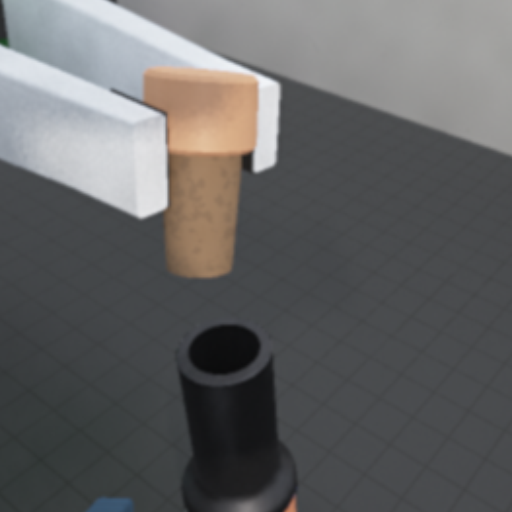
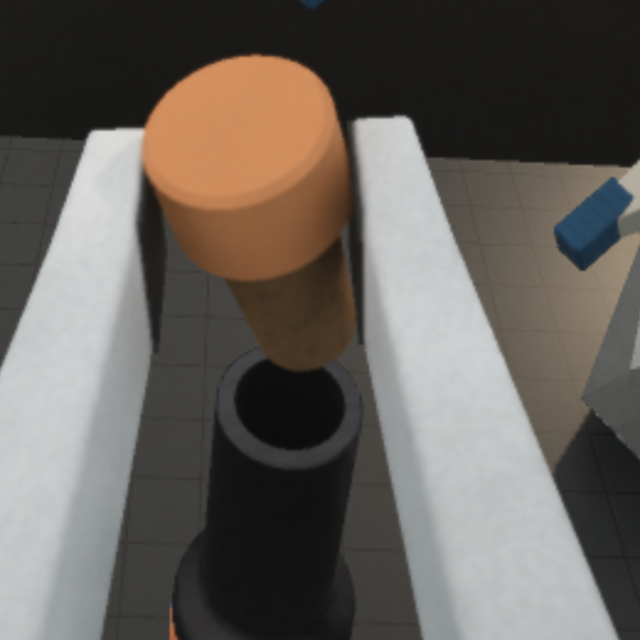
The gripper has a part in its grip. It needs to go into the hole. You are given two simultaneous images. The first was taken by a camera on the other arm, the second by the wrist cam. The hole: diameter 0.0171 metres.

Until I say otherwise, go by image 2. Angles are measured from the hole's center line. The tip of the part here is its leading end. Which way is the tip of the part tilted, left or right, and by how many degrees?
Right, 16 degrees
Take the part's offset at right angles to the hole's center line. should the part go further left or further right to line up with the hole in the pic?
further left
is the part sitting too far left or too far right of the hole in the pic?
too far right
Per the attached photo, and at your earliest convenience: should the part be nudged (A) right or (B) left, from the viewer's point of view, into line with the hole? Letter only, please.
B
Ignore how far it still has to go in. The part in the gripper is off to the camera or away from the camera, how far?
To the camera, 4.9 mm.
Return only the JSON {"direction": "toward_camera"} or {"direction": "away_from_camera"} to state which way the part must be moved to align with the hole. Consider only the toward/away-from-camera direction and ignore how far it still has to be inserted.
{"direction": "away_from_camera"}
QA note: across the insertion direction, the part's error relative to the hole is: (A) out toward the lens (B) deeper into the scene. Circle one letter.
A
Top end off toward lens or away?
toward
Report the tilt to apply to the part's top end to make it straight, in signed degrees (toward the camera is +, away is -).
-12°
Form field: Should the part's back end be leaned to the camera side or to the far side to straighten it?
The back end should be leaned 12° to the far side.
